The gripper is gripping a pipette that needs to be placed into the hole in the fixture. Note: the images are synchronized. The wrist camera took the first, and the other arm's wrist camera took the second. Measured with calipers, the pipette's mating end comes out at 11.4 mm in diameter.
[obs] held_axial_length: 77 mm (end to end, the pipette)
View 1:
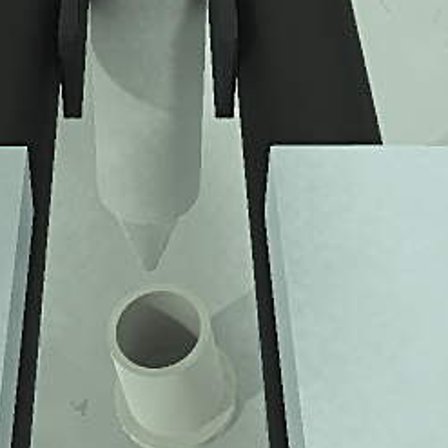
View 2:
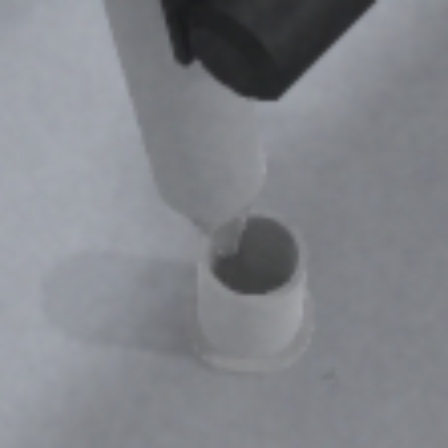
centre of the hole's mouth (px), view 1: (158, 328)
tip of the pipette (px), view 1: (149, 264)
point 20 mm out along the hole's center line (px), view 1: (135, 248)
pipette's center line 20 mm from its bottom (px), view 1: (148, 171)
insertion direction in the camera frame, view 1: [0.16, 0.75, 0.64]
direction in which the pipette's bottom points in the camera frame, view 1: [0.01, 0.79, 0.61]
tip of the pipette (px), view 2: (228, 249)
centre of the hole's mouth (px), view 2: (253, 254)
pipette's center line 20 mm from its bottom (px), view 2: (207, 161)
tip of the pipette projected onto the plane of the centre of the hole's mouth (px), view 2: (227, 279)
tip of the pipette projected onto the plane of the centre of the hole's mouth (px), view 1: (157, 297)
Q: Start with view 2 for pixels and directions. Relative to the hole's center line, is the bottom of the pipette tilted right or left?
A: right
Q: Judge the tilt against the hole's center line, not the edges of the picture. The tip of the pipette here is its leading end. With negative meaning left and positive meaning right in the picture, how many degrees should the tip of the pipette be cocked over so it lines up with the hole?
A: -9°
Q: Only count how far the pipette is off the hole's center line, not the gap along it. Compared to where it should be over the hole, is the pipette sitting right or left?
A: left
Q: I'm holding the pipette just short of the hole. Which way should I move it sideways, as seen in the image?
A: Right.
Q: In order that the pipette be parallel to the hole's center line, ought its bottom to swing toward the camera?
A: no
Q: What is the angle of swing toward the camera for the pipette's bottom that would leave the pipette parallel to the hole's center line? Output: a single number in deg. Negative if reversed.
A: -4
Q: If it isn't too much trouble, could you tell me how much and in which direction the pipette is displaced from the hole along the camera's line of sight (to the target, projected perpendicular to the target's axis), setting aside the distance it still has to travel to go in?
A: 4 mm toward the camera
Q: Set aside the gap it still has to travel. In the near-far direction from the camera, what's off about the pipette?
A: It's too near the camera.
